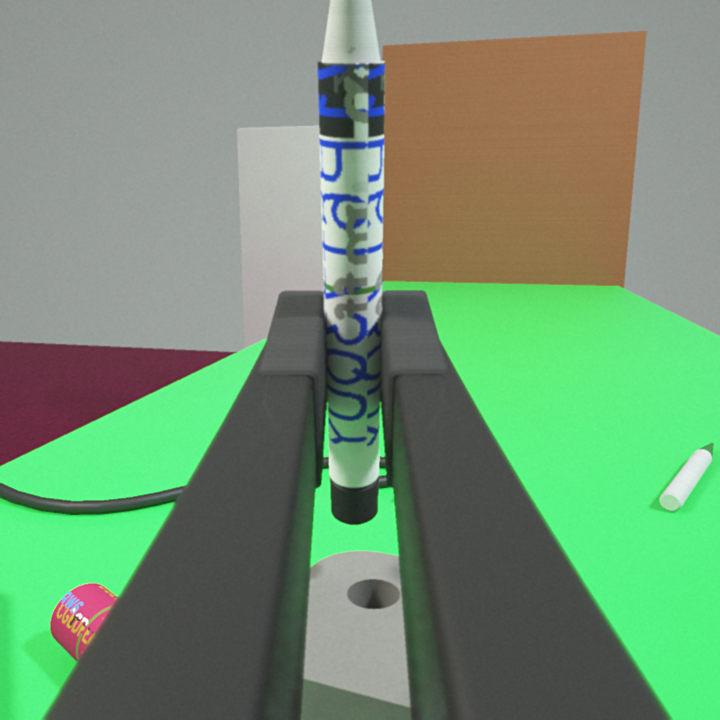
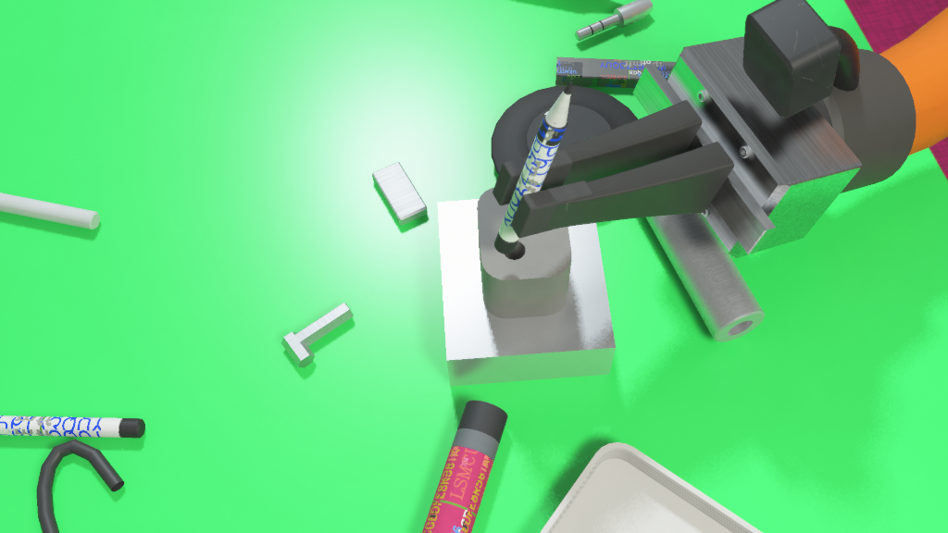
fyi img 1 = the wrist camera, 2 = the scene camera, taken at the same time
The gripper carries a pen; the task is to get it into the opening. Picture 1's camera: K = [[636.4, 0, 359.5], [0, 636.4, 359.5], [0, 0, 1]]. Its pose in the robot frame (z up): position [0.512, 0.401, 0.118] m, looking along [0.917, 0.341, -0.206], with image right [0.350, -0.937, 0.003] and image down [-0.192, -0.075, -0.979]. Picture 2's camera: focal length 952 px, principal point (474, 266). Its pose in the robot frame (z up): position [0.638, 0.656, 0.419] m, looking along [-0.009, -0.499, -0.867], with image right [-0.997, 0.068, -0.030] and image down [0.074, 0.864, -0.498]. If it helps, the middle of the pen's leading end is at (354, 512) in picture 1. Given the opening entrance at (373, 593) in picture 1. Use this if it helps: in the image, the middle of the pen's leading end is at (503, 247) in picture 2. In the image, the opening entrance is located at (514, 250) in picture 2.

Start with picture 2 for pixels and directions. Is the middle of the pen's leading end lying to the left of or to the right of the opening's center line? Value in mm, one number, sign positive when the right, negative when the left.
-5
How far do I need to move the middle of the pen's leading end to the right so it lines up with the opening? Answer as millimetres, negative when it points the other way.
5
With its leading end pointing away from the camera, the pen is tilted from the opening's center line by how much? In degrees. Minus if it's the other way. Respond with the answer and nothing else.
-7
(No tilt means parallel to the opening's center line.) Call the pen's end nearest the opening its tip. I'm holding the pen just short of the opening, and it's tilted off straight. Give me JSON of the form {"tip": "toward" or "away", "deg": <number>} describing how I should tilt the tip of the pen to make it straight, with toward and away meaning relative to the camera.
{"tip": "away", "deg": 7}
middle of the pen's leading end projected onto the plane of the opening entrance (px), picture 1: (354, 574)
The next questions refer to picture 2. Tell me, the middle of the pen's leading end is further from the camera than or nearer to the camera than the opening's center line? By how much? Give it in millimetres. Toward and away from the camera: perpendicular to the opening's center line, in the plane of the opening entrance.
nearer, 6 mm
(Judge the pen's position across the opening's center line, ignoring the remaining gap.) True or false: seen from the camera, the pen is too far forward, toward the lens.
True
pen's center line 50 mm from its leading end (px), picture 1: (352, 268)
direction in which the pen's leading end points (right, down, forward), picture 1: [0.00, 0.89, 0.46]
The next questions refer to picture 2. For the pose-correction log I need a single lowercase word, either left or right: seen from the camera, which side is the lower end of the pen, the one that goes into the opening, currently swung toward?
left
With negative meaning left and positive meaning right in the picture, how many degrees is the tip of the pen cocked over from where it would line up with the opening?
-14°
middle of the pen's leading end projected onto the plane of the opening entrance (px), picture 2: (504, 262)
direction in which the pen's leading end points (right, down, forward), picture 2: [-0.22, 0.58, 0.79]
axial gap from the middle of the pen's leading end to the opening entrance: 13 mm
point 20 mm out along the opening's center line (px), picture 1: (374, 494)
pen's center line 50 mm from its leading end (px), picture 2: (534, 172)
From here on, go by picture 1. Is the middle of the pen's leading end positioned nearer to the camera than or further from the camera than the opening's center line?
further
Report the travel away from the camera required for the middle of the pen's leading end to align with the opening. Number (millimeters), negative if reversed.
-7
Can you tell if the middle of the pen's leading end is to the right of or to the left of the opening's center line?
left
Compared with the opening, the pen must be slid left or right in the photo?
Right
